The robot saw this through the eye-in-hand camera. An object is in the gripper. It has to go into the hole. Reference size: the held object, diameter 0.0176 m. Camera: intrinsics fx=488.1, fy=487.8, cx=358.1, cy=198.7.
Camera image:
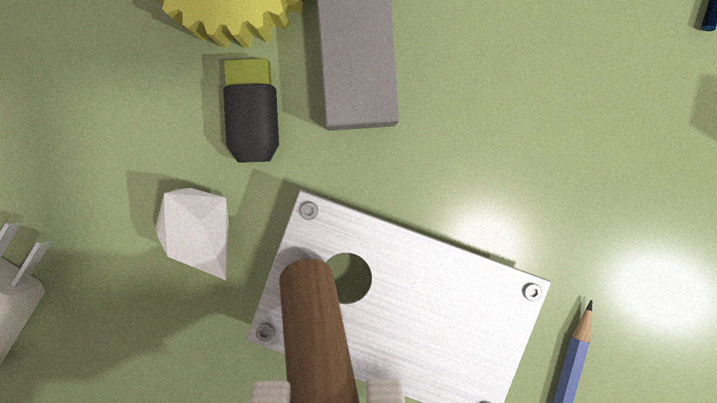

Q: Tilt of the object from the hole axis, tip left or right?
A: Left
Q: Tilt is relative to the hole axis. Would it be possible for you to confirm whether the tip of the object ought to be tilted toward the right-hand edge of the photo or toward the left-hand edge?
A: It ought to be tilted toward the right-hand edge.
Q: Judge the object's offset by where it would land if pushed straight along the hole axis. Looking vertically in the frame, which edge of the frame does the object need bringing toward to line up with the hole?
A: The bottom edge
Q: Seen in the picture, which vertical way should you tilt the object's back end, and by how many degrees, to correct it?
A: Up, 32°
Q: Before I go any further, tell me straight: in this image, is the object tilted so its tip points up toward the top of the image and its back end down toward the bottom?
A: Yes
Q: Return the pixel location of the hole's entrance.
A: (346, 278)
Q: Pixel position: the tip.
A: (305, 274)
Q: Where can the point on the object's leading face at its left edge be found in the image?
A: (285, 277)
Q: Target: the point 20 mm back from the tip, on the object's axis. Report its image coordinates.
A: (312, 321)
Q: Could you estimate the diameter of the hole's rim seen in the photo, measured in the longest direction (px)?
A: 52
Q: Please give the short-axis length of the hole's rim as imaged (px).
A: 51
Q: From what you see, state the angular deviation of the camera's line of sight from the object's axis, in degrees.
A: 44
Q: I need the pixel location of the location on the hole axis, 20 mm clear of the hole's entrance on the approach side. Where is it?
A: (344, 292)
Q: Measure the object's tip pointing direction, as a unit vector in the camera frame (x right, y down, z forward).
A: [-0.18, -0.57, 0.80]
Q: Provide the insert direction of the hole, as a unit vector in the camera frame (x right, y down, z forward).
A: [-0.01, -0.06, 1.00]
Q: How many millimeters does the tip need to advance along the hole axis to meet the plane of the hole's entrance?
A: Hard to tell from nearly end-on: roughly 0 to 13 mm. A side view would help.
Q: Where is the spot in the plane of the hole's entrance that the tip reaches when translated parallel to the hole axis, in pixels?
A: (307, 270)
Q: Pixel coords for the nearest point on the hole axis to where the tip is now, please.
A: (345, 282)
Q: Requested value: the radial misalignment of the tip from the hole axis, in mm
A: 13.4
